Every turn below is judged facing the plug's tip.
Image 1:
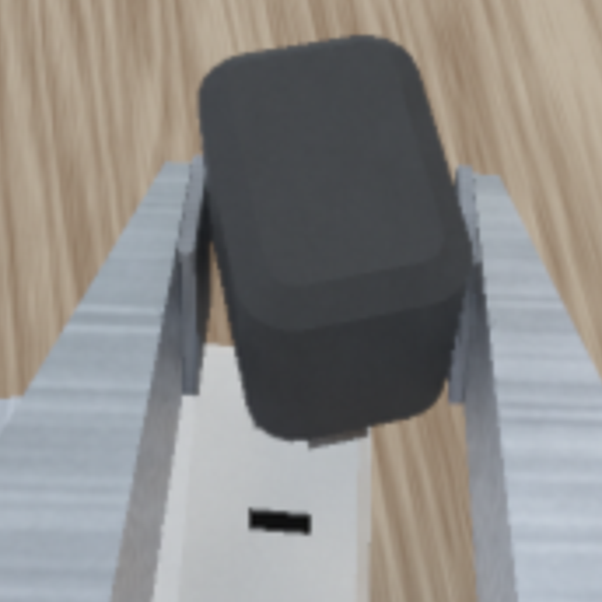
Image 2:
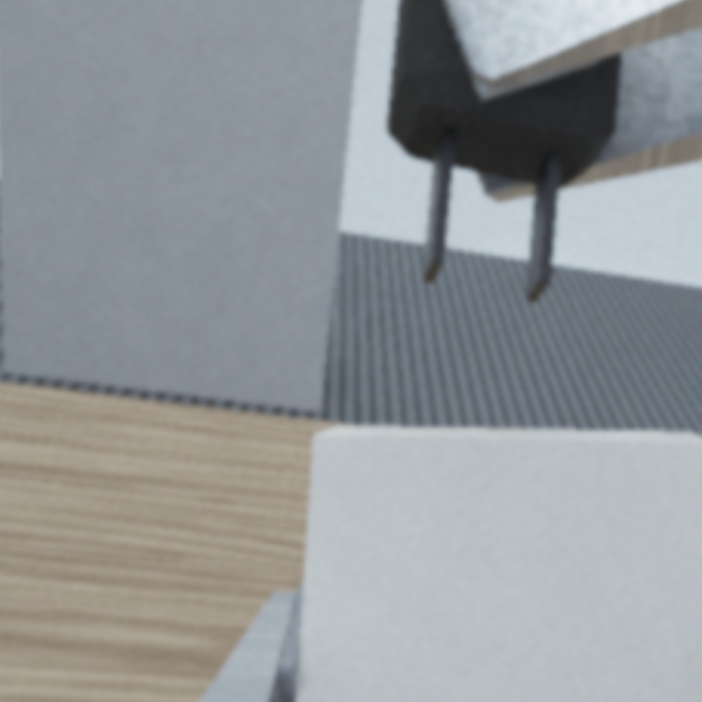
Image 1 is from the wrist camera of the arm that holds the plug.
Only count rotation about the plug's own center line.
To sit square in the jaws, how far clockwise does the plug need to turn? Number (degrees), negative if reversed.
-14
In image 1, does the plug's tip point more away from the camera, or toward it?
away
